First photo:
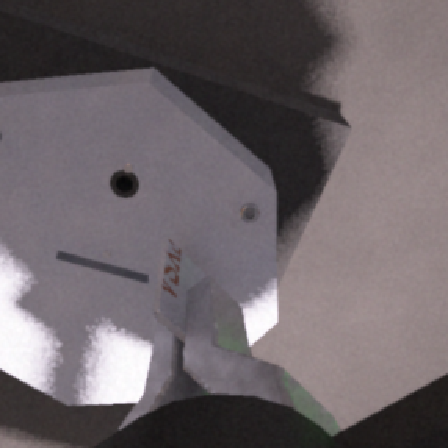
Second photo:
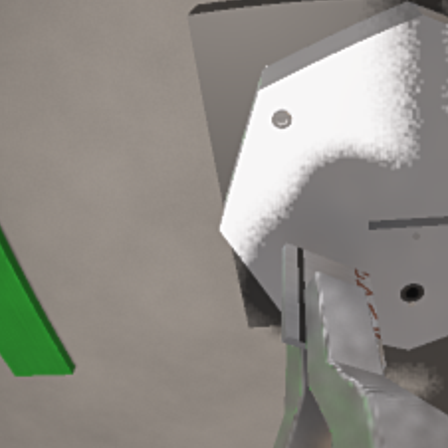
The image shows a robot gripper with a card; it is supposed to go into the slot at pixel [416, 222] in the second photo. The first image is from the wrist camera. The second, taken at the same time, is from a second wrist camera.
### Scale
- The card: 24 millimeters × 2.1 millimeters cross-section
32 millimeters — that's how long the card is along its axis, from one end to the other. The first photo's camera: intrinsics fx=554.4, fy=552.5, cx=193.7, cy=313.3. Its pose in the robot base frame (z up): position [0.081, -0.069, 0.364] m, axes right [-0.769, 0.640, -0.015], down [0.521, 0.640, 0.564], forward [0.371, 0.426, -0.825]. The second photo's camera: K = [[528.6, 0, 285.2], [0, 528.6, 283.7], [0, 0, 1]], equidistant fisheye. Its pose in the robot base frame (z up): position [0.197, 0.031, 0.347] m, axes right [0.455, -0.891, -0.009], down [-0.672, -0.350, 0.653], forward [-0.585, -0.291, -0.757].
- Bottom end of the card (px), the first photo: [198, 272]
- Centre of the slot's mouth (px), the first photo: [103, 267]
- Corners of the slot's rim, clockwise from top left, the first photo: [57, 250], [150, 275], [147, 283], [56, 259]
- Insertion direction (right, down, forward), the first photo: [0.02, -0.56, 0.83]
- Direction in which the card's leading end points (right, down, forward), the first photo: [0.02, -0.56, 0.83]
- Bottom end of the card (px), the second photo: [326, 261]
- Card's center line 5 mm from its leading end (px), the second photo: [328, 273]
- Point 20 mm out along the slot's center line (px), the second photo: [433, 273]
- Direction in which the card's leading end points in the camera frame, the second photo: [0.00, -0.65, 0.76]
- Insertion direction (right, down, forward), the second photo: [0.01, -0.65, 0.76]
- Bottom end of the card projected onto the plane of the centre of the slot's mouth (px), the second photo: [326, 253]
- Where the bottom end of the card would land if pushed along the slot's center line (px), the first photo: [198, 266]

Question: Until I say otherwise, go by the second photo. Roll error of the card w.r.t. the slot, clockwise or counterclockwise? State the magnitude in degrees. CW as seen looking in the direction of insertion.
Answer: 30.6 degrees clockwise

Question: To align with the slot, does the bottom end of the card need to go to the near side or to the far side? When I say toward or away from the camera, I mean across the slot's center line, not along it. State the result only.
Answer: Near side

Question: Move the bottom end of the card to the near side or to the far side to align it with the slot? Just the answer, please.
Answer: Near side

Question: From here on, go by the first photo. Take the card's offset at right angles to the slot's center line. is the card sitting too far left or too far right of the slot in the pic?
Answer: too far right

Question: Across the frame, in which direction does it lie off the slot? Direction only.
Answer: right

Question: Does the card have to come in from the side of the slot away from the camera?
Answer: No

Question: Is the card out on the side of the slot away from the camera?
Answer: No
